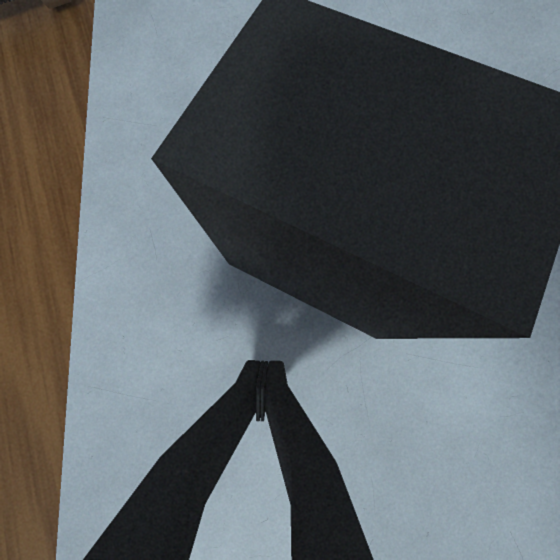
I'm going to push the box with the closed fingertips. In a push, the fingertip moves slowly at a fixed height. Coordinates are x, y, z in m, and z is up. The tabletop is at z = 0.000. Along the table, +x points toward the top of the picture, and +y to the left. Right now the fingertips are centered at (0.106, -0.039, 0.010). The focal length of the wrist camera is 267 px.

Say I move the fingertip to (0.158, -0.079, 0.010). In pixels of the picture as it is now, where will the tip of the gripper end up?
(336, 277)

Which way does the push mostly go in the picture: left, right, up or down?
up

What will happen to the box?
It slides, and turns counterclockwise by about 25° (seen from above).

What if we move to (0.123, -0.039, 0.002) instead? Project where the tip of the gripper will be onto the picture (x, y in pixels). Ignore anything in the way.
(266, 341)
